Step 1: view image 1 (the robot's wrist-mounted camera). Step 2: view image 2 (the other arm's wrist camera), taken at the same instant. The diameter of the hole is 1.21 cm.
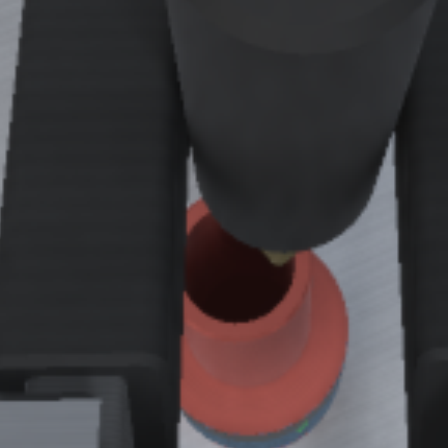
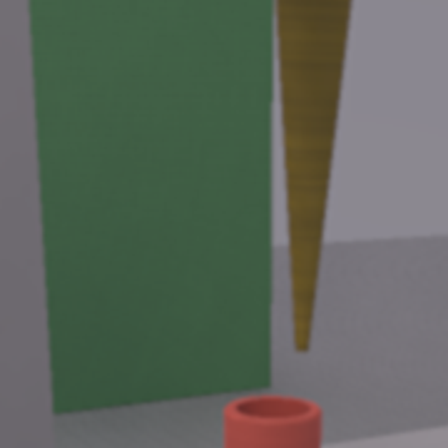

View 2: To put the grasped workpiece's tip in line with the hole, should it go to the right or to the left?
Left
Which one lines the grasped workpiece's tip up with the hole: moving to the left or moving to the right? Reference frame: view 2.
Left
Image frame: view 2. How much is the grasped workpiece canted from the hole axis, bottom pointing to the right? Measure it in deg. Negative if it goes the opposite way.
-1
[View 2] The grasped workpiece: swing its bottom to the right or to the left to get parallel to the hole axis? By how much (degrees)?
Right, 1°
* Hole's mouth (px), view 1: (237, 263)
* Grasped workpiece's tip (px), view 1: (279, 252)
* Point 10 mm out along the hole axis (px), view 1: (234, 249)
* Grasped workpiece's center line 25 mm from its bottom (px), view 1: (282, 215)
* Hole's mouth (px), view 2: (273, 408)
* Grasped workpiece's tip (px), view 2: (301, 350)
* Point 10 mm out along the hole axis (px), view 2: (273, 346)
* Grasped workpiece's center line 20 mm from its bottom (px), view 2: (306, 220)
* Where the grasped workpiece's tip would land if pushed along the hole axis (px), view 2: (301, 408)
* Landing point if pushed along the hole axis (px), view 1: (280, 266)
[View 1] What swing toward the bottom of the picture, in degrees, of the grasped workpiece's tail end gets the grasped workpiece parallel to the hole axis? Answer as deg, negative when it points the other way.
-1
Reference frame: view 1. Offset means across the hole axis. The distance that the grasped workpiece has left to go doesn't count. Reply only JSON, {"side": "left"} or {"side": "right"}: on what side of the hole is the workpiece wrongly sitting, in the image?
{"side": "right"}
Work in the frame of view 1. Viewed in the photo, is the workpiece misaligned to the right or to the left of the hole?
Right
